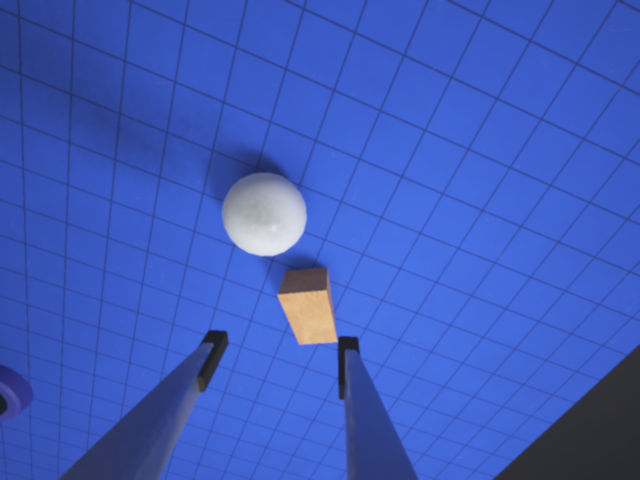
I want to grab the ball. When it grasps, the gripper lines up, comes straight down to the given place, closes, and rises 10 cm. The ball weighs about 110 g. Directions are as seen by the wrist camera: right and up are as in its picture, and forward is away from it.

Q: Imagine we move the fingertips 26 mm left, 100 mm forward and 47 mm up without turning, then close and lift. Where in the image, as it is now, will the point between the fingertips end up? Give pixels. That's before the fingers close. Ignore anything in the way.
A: (269, 247)

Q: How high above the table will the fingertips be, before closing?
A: 33 mm

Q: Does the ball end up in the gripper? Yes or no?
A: No

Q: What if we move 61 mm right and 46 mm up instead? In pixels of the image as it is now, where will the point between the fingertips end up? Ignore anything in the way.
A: (397, 253)

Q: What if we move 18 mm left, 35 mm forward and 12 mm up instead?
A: (262, 302)

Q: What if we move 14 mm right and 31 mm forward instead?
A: (311, 322)

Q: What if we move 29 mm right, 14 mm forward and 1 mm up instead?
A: (335, 329)

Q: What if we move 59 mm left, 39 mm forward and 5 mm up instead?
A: (204, 311)

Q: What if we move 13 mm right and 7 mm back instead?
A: (306, 345)

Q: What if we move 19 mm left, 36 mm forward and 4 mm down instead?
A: (260, 325)

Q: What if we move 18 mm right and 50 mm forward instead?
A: (317, 314)
